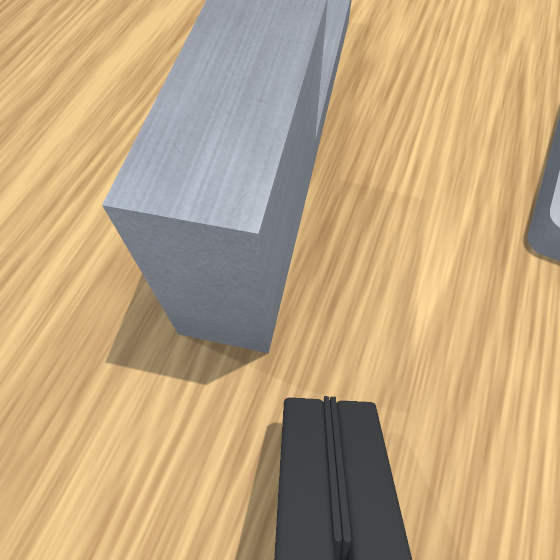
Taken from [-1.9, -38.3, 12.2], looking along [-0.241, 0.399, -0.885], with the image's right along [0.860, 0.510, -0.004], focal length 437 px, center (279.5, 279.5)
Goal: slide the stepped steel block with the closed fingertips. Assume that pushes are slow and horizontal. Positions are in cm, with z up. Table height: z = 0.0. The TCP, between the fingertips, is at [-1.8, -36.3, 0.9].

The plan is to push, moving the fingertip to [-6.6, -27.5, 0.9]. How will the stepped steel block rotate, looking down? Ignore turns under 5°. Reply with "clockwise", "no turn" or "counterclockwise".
no turn
